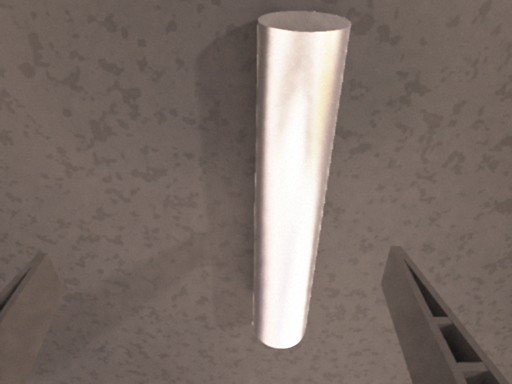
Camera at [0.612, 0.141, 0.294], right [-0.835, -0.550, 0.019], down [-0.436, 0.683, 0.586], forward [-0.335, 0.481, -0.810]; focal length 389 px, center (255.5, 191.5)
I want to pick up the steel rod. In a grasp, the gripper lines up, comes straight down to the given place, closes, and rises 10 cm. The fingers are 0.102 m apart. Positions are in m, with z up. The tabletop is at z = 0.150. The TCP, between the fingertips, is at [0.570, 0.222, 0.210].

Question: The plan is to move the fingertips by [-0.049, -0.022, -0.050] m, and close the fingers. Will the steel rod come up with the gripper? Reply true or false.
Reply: true

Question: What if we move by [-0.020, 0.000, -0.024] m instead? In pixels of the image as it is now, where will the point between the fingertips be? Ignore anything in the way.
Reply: [270, 241]
